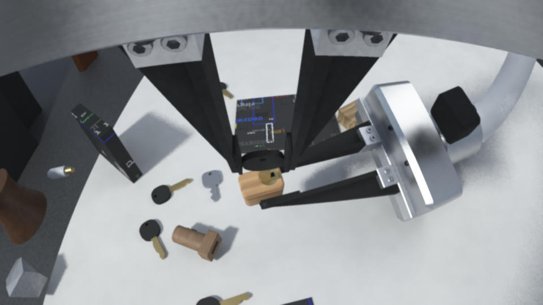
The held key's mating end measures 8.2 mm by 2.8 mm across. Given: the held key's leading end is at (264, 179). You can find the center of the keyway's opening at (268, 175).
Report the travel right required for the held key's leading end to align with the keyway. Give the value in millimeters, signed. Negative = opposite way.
3
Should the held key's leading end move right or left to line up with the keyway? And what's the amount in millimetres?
3 mm right
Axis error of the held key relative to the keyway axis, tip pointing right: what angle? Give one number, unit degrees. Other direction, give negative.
0
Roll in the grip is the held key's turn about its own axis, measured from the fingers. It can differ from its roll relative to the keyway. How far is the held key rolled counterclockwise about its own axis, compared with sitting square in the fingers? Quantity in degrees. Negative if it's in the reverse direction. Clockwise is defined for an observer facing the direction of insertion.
3
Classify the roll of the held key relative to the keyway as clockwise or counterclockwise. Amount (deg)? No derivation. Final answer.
10° clockwise
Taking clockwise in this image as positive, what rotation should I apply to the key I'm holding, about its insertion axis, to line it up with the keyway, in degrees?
-10°
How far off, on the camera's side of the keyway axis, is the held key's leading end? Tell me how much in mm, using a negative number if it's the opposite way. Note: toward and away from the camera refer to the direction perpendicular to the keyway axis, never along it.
4
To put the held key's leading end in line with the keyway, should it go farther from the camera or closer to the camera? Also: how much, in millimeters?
4 mm farther
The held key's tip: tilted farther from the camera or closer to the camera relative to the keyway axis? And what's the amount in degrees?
0°
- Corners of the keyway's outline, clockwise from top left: (261, 175), (273, 171), (275, 176), (263, 179)
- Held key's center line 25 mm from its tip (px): (263, 168)
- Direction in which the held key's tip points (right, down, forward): [-0.01, 0.37, 0.93]
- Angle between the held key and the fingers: 1°
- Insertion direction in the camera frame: [-0.01, 0.37, 0.93]
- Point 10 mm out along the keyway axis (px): (268, 171)
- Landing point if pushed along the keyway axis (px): (264, 180)
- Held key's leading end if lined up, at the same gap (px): (268, 174)
